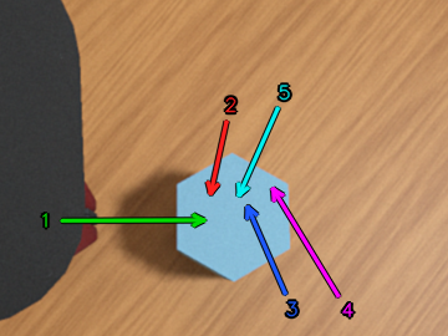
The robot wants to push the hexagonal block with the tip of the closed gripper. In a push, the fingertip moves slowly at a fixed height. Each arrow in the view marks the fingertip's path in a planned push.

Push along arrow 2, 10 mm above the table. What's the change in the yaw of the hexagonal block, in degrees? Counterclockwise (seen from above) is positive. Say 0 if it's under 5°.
19
